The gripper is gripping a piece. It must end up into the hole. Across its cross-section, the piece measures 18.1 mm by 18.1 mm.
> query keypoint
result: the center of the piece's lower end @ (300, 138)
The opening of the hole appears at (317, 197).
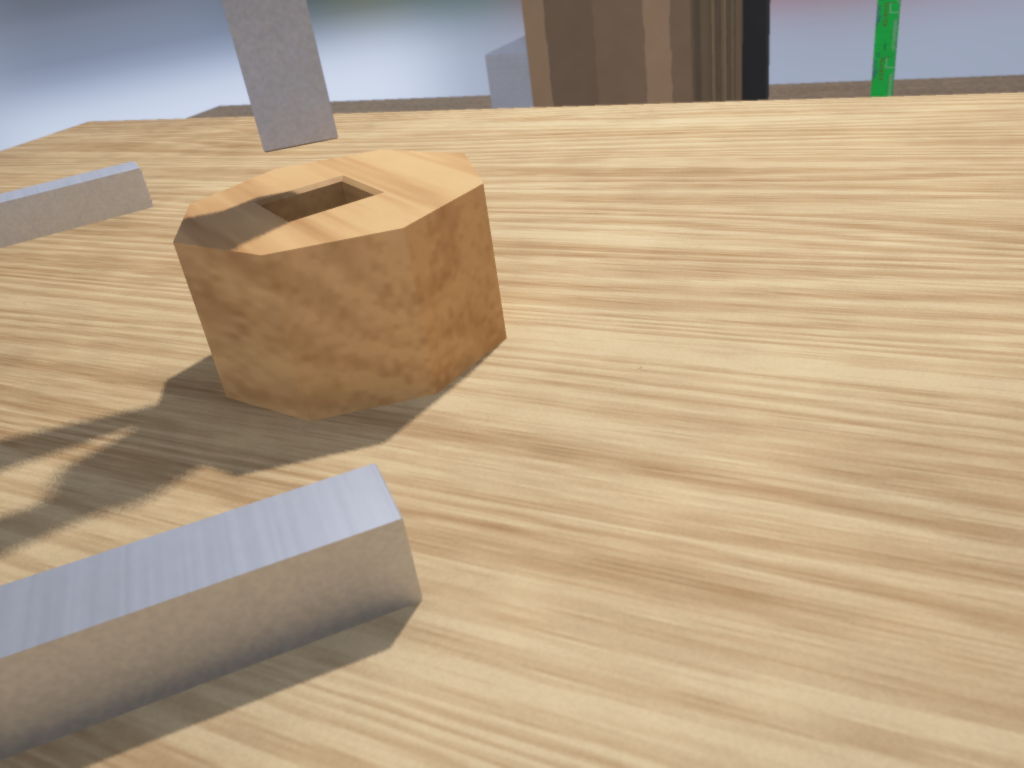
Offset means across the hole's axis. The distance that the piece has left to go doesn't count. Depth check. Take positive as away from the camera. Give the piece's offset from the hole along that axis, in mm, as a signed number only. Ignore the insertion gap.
+6.3
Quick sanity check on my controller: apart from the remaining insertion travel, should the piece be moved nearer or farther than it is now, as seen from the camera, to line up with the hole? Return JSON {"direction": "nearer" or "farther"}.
{"direction": "nearer"}
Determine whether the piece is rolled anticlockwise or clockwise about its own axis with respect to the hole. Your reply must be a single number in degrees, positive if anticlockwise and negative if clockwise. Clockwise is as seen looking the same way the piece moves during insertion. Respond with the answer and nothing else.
-20
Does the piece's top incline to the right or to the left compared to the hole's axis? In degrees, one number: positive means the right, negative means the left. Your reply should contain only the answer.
0
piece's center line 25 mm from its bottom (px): (273, 32)
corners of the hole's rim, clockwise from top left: (258, 201), (340, 177), (378, 192), (291, 219)
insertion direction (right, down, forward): [0.13, 0.86, 0.49]
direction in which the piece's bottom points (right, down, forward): [0.14, 0.86, 0.49]
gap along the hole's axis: 13.7 mm
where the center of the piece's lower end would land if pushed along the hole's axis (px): (314, 190)
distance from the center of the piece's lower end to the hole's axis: 6.4 mm
